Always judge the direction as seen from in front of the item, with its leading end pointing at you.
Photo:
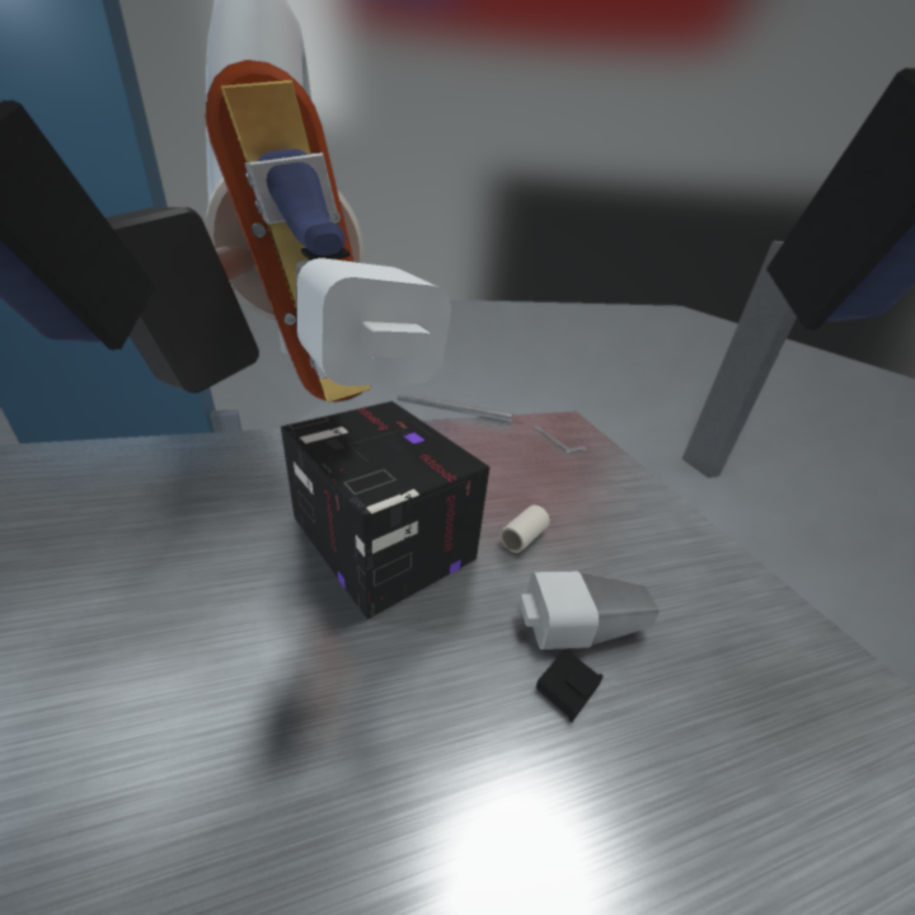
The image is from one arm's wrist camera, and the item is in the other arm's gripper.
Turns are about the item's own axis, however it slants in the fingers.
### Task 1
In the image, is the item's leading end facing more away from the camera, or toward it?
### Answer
toward
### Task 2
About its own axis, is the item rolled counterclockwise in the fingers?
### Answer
no
